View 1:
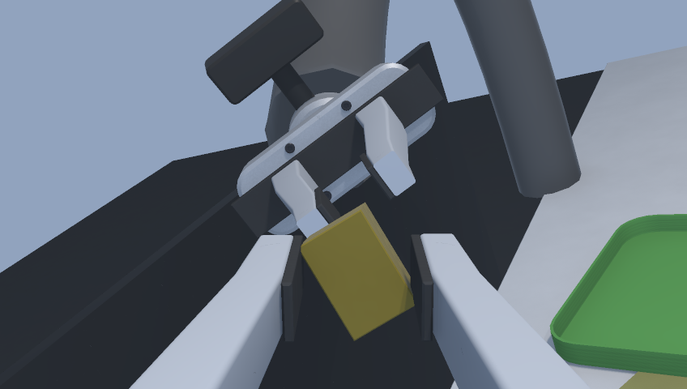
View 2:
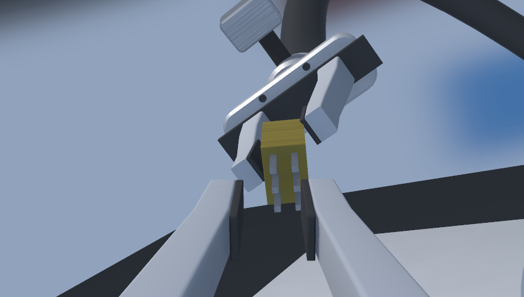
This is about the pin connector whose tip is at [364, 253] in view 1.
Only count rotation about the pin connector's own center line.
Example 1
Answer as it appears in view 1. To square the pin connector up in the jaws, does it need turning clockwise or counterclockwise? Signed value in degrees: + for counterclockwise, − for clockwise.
-31
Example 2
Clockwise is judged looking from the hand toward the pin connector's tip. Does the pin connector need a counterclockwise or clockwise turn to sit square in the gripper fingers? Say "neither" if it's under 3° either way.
Clockwise
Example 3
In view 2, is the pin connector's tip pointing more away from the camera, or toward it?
Toward
